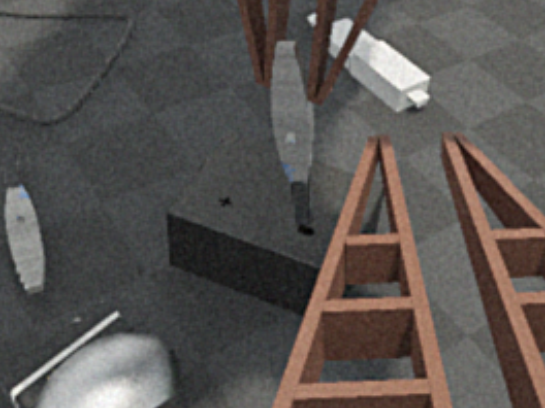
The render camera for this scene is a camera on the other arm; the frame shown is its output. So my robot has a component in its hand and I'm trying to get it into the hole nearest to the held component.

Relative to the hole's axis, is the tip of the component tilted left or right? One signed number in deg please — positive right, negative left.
8

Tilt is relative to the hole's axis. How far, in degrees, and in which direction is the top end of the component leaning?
8° to the left

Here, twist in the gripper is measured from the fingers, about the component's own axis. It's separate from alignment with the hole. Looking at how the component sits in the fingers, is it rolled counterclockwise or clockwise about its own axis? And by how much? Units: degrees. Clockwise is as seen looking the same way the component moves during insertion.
Can't tell exactly from this view: probably between 15° clockwise and 23° counterclockwise. I'd look again from closer, or from another side.

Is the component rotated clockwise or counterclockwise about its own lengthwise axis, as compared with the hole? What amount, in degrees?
Can't tell exactly from this view: probably between 19° clockwise and 19° counterclockwise. A closer look or another angle would help.

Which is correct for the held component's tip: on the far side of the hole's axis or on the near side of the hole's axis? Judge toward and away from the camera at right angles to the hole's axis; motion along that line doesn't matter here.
near side

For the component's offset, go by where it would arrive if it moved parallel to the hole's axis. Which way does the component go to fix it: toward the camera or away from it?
Away from the camera, 3.0 mm.

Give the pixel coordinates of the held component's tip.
(303, 220)

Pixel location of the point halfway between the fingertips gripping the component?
(293, 88)

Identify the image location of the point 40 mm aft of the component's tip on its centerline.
(289, 82)

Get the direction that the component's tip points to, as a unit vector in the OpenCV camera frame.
[0.06, 0.77, 0.63]

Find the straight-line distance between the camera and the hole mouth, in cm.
17.6 cm

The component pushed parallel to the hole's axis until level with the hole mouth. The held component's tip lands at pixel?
(301, 239)
